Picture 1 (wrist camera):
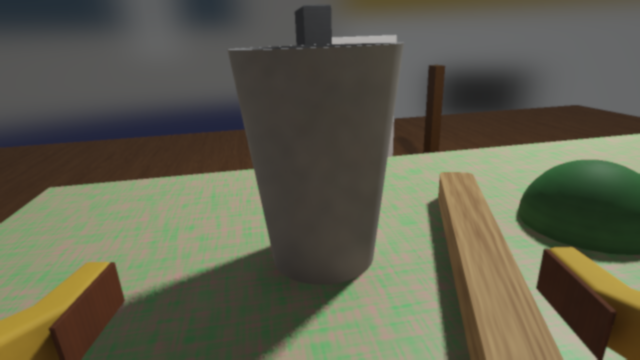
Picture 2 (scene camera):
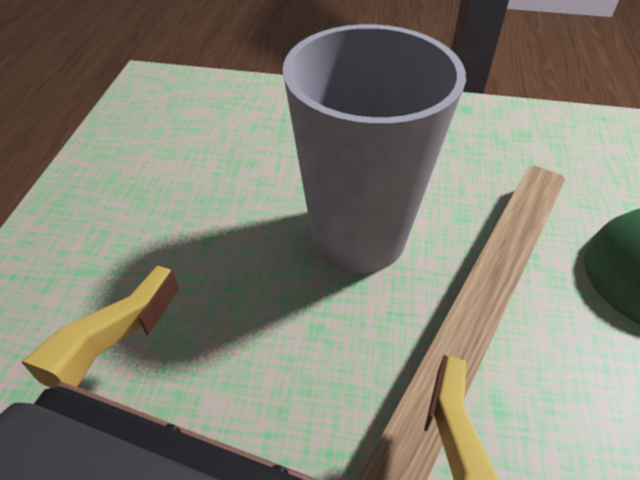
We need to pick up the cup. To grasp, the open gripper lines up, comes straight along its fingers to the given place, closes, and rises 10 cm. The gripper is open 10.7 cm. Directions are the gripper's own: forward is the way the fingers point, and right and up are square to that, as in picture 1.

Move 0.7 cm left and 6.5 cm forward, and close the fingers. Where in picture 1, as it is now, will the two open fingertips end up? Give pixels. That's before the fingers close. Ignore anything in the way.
[181, 187] and [437, 178]

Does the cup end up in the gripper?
No

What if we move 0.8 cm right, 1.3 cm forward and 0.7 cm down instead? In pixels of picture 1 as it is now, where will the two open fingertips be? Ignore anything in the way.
[174, 273] and [538, 262]
